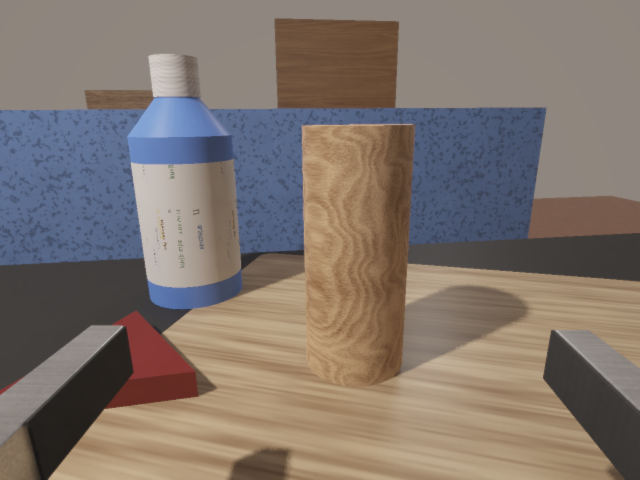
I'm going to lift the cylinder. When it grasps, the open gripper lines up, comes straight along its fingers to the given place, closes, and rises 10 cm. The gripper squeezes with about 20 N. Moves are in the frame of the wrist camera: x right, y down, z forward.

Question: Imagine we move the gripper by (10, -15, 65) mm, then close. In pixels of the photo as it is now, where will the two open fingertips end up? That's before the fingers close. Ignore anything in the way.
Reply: (226, 273) and (481, 274)

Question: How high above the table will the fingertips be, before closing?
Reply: 51 mm

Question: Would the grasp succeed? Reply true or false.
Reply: false

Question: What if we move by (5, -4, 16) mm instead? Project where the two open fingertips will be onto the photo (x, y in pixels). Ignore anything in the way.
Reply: (172, 321) and (534, 325)

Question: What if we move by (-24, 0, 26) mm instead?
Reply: (95, 327) and (424, 330)

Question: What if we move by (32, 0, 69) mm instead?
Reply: (278, 306) and (529, 308)

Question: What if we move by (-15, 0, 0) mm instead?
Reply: (74, 349) and (488, 354)

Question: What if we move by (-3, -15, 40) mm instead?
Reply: (173, 279) and (474, 280)

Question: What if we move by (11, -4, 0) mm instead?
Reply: (173, 333) and (590, 338)

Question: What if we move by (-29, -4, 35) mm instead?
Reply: (96, 311) and (405, 314)
